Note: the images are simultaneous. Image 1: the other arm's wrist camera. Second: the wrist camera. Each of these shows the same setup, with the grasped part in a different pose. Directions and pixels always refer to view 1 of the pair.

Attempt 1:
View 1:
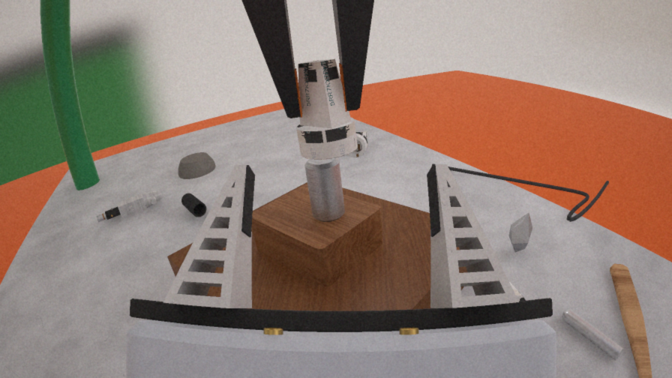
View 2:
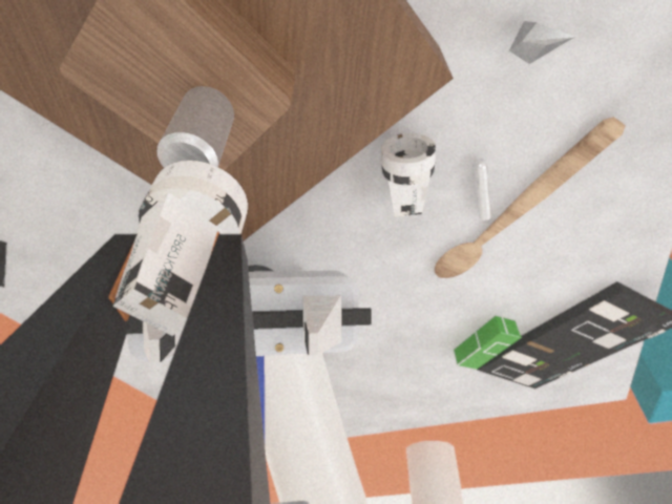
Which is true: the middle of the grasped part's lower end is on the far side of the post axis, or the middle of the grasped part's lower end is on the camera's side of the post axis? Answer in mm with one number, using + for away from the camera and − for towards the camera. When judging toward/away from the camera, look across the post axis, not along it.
-8.6
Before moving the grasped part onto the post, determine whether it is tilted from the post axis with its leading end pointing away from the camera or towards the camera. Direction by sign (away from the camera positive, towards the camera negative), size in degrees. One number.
-3
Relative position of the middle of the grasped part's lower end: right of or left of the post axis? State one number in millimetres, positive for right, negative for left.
4.5
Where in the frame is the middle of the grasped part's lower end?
[329, 150]

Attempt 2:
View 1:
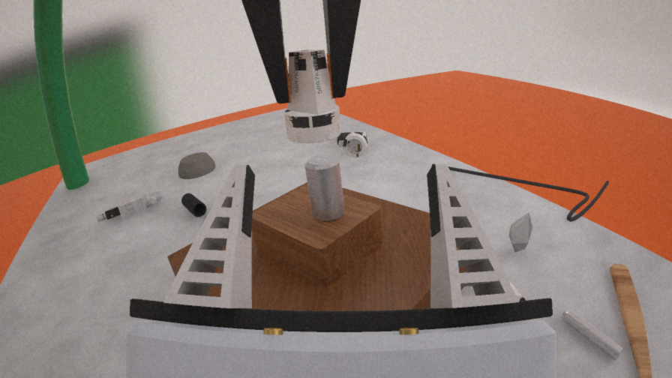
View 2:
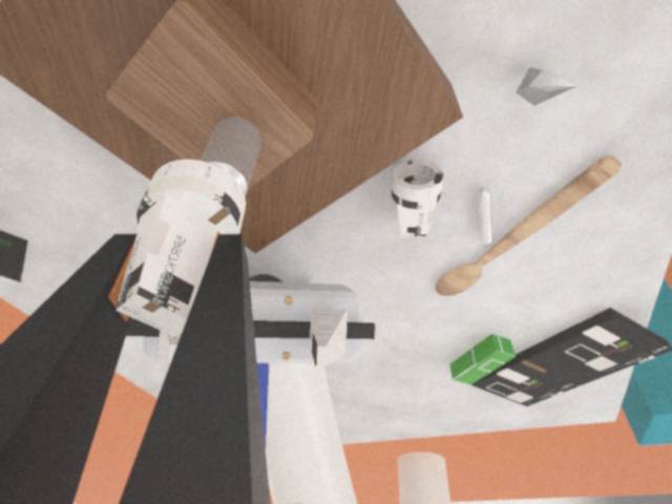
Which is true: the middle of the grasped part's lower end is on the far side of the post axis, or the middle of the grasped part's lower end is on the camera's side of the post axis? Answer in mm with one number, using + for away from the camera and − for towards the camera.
5.6
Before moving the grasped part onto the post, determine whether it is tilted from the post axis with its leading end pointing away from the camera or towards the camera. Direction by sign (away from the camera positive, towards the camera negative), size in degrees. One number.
1
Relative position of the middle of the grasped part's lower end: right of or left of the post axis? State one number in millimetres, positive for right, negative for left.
-2.1
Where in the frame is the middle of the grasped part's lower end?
[314, 134]

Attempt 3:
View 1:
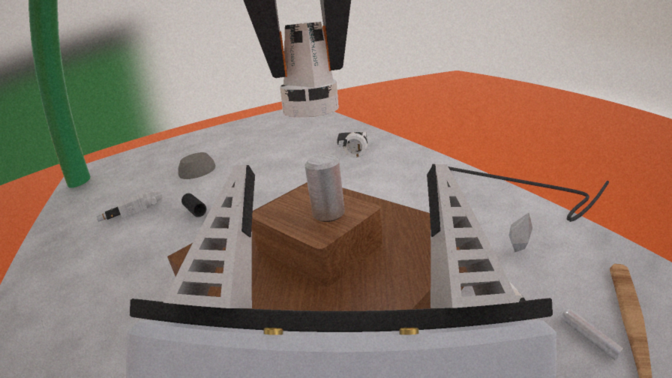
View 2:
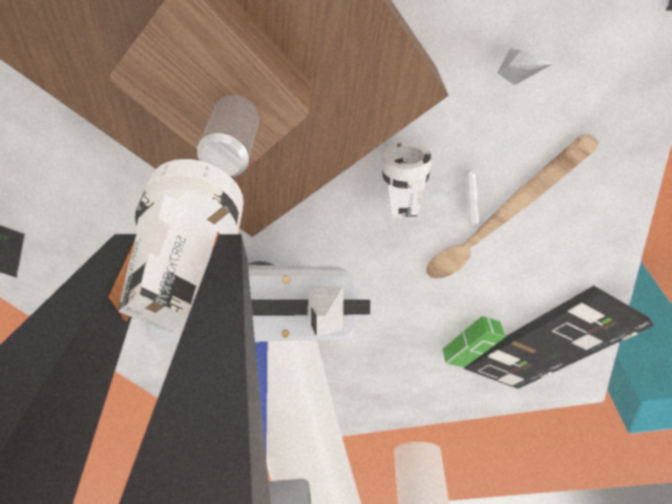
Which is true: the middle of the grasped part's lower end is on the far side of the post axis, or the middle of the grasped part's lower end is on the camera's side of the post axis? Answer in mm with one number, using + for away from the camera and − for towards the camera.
3.2
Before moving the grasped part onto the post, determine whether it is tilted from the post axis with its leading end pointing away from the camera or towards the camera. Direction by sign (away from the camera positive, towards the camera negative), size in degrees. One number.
2
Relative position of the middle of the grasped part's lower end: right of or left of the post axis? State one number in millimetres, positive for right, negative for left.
-2.1
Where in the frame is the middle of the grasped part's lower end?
[310, 109]
